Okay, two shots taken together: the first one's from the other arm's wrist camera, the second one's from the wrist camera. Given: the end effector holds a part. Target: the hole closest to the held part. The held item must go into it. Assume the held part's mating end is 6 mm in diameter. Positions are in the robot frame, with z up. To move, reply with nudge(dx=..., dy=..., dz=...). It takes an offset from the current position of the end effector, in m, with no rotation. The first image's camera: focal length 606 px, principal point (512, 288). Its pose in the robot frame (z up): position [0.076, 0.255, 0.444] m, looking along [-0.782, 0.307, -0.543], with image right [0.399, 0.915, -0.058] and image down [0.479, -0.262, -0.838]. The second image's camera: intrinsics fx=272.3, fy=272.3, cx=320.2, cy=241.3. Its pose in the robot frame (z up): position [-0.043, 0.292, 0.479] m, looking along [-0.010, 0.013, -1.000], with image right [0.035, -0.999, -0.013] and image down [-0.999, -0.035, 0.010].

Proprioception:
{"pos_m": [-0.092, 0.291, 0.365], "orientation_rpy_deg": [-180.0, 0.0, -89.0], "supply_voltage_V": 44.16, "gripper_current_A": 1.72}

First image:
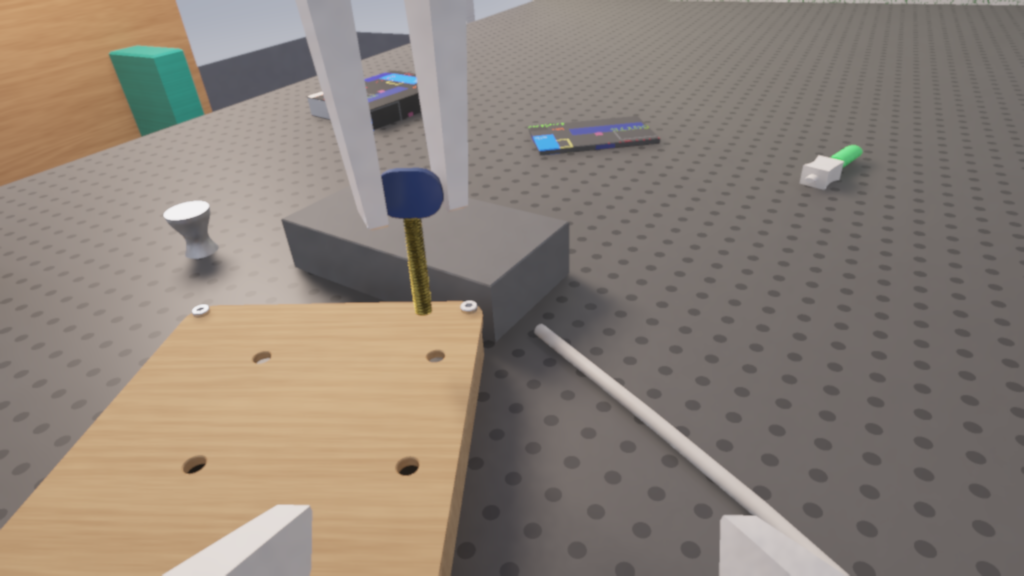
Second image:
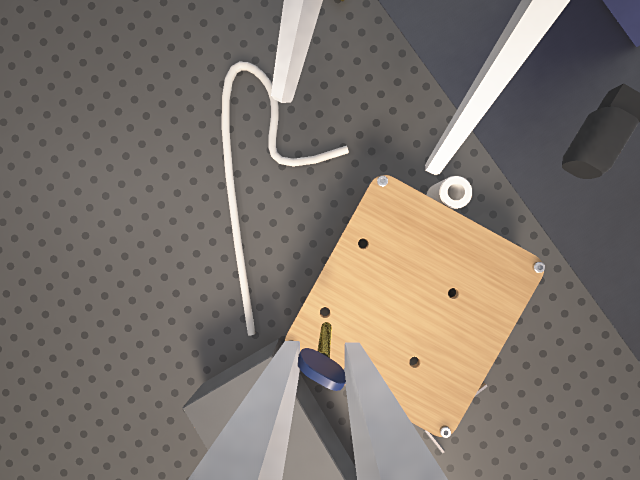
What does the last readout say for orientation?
[-180.0, 0.0, -89.0]

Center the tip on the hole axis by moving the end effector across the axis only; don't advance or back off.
nudge(dx=0.003, dy=0.001, dz=0.000)
